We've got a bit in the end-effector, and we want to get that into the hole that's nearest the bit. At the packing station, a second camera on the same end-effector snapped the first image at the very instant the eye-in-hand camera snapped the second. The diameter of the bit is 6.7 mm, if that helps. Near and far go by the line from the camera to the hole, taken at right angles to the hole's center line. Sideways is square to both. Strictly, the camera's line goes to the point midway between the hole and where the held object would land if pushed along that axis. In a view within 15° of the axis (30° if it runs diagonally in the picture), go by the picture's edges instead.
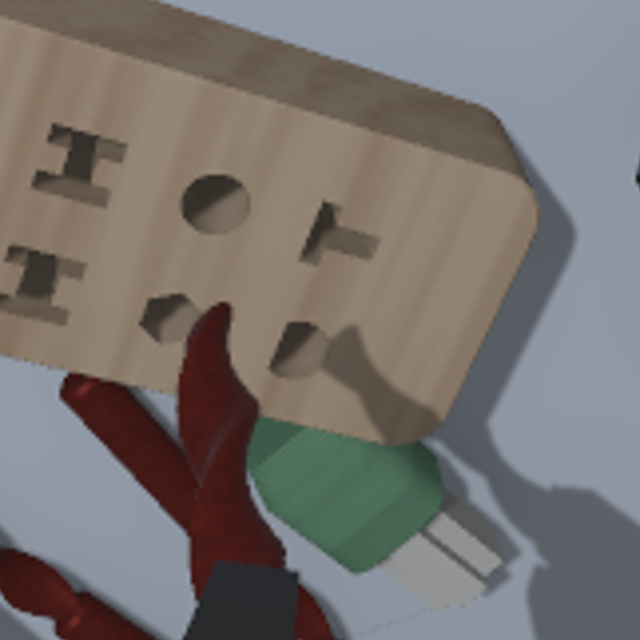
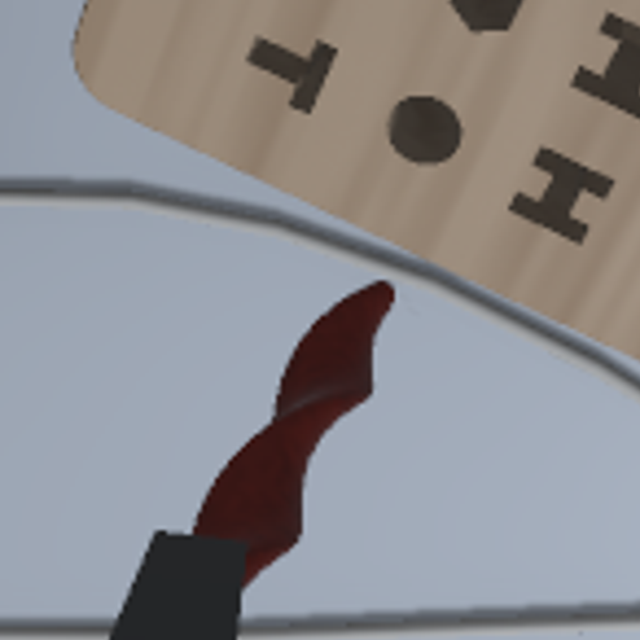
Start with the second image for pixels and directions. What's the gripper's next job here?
Swing the bit's rear end 3.3 degrees right, pivoting on its leading end. Shift the bit 0.18 cm left and 0.22 cm toward the camera. Then slide it straight in.
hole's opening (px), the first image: (215, 204)
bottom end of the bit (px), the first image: (208, 331)
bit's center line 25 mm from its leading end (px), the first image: (233, 525)
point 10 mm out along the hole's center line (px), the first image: (217, 252)
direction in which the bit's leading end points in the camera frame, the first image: [-0.24, -0.43, 0.87]
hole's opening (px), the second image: (424, 130)
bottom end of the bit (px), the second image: (367, 309)
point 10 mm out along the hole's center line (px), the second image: (402, 177)
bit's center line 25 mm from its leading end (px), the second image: (260, 503)
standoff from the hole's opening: 2.81 cm
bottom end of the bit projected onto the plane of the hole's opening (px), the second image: (433, 156)
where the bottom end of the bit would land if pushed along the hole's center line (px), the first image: (205, 182)
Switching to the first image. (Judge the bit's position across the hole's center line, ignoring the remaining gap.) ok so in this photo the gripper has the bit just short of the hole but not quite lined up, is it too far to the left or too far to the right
too far to the left
